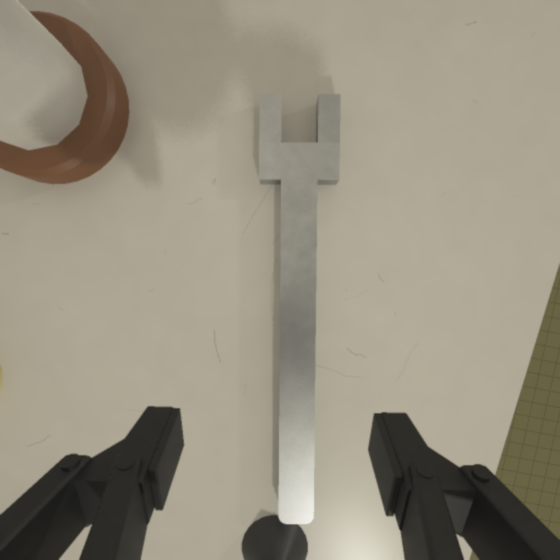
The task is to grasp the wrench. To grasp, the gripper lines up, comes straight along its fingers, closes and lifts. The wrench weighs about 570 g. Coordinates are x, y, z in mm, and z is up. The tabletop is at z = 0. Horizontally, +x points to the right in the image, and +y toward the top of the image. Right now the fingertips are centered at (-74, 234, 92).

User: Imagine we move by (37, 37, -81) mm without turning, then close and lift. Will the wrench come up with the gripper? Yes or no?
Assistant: No

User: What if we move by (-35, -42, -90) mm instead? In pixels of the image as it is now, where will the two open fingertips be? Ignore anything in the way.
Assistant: (168, 425) and (273, 428)

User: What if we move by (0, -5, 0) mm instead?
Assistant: (182, 439) and (370, 444)

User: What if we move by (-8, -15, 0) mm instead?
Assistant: (159, 468) and (346, 472)

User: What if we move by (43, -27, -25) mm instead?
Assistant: (302, 461) and (456, 465)
